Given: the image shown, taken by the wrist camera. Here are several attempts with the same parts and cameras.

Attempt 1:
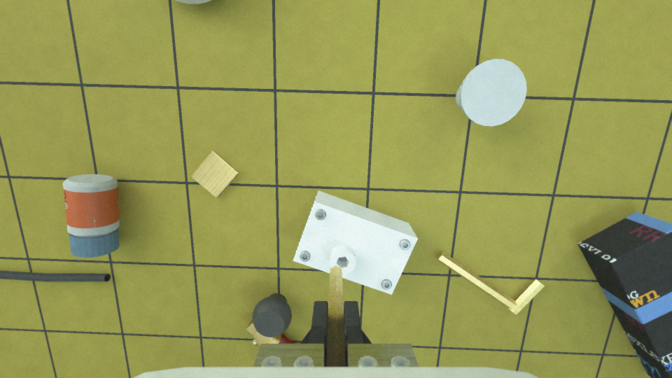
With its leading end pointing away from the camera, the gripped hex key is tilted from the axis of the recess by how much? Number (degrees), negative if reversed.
0
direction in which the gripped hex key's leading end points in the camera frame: [0.00, -0.24, 0.97]

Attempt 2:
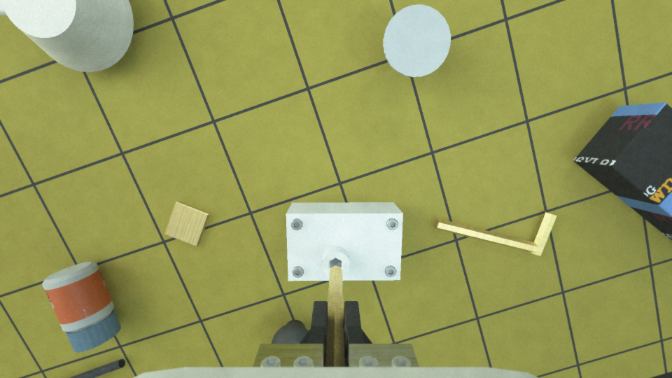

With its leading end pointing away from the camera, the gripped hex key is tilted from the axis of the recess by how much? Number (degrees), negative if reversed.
-3
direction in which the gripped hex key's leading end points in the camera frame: [0.00, -0.24, 0.97]

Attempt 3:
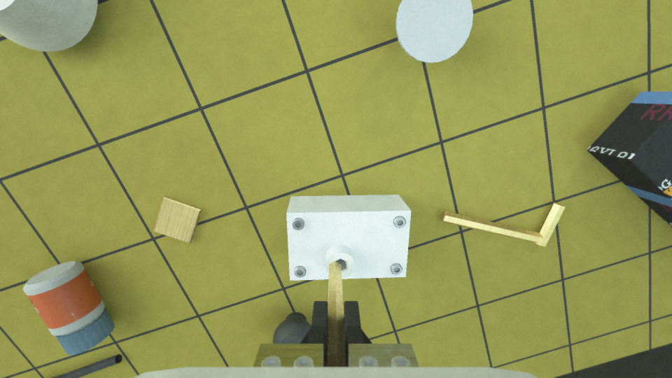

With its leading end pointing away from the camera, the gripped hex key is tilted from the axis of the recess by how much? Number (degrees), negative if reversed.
0
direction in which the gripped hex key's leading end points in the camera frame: [-0.01, -0.30, 0.95]

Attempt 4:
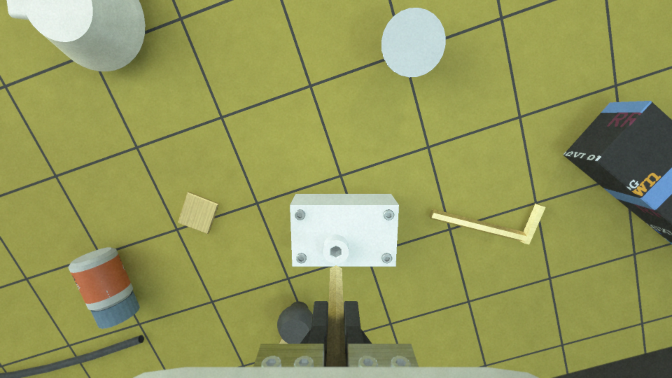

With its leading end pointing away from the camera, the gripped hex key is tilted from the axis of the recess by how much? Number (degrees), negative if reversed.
0
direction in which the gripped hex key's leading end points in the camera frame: [0.00, -0.24, 0.97]

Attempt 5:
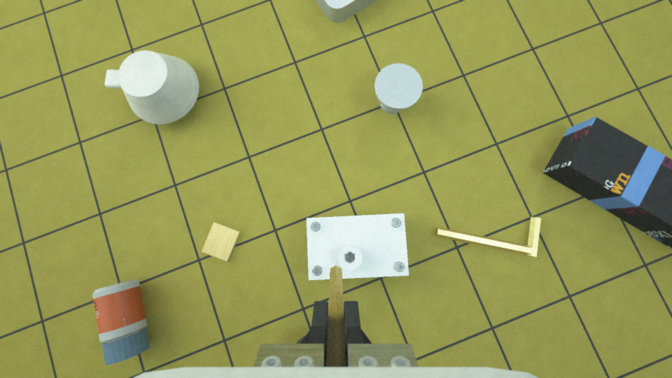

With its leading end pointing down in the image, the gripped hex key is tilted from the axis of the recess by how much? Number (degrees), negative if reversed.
-22
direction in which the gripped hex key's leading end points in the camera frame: [0.00, -0.24, 0.97]

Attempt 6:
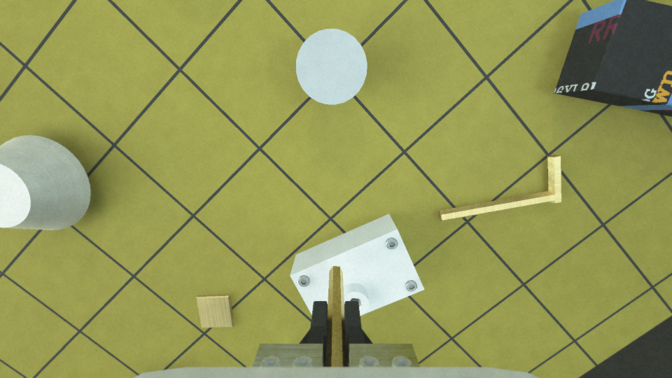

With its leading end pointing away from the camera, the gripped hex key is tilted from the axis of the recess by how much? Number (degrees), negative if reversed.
0
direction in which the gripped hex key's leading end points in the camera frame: [0.00, -0.24, 0.97]

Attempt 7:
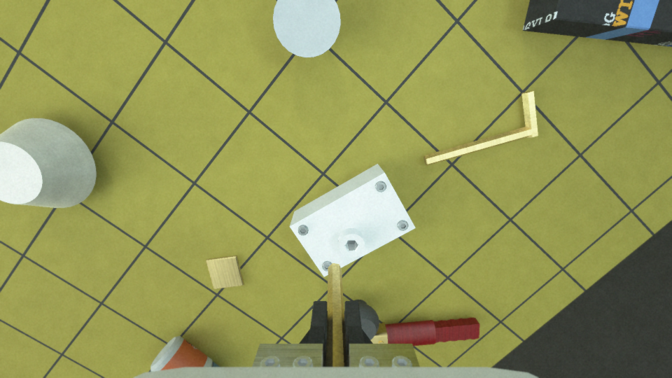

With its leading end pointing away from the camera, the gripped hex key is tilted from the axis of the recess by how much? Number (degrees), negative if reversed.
0
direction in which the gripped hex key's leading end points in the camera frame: [-0.01, -0.28, 0.96]

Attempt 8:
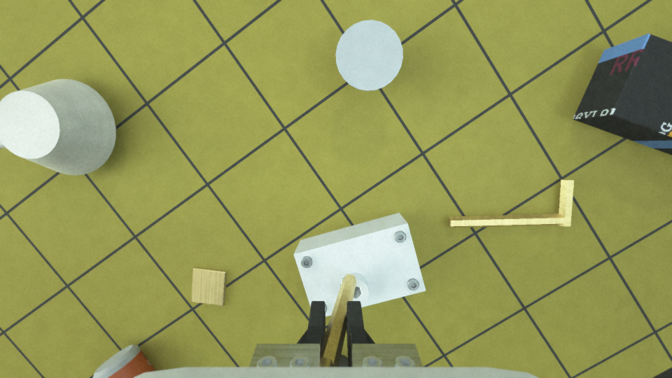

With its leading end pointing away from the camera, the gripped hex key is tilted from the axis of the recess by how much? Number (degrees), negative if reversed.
2
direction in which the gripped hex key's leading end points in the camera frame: [0.16, -0.12, 0.98]
